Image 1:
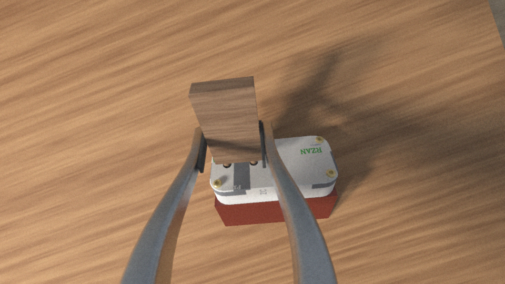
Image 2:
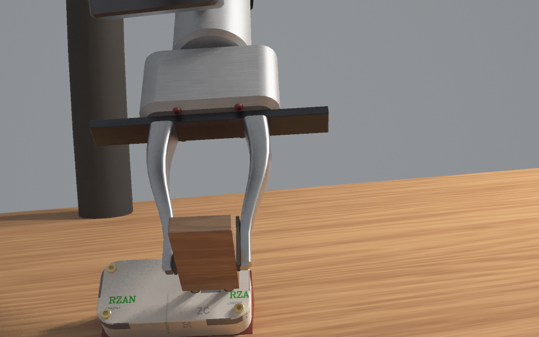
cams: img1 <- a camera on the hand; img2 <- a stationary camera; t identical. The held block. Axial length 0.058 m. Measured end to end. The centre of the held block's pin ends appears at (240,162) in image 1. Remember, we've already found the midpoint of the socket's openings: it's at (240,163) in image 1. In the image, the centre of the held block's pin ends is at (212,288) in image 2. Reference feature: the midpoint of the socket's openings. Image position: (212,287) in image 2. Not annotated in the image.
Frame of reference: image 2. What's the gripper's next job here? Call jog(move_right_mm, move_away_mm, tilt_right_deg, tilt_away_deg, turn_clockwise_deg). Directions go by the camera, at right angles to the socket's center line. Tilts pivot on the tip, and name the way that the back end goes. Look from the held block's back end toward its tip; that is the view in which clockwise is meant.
jog(0.1, 0.3, 0, 0, 0)
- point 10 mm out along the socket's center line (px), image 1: (238,153)
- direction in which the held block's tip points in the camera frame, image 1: [0.10, 0.66, 0.74]
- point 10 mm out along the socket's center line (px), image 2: (210,277)
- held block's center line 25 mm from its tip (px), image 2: (207,262)
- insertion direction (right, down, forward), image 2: [0.03, 0.63, 0.77]
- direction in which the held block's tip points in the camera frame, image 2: [0.03, 0.63, 0.78]
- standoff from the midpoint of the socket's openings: 0.2 mm
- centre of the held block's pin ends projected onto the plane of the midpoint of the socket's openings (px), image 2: (212,288)
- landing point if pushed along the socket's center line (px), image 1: (240,162)
